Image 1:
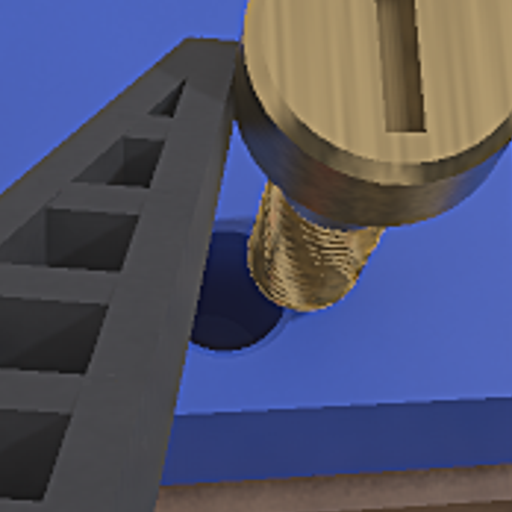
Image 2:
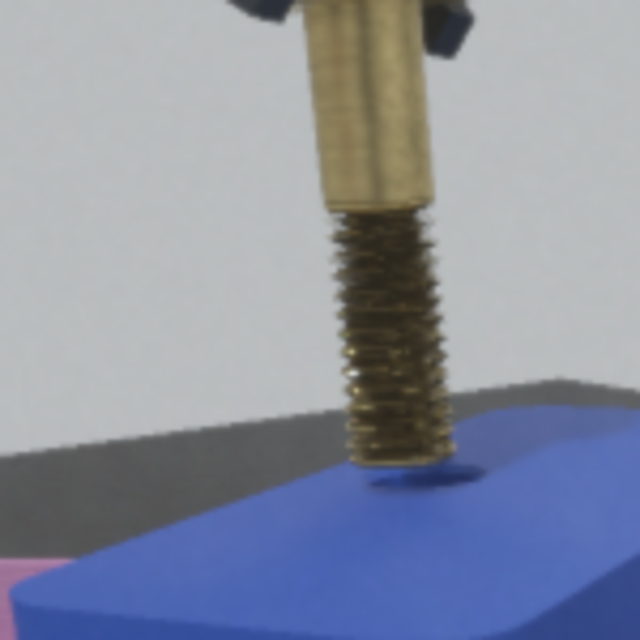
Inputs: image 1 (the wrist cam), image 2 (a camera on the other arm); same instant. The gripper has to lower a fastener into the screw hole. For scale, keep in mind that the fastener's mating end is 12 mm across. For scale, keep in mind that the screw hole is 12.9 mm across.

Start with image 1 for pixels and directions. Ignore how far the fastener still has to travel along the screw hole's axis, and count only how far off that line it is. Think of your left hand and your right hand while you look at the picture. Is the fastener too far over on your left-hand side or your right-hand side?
It's too far over on the right-hand side.
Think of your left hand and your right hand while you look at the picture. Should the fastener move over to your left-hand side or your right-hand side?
It should move over to the left-hand side.
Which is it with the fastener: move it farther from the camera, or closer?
Move it closer to the camera, 4.1 mm.
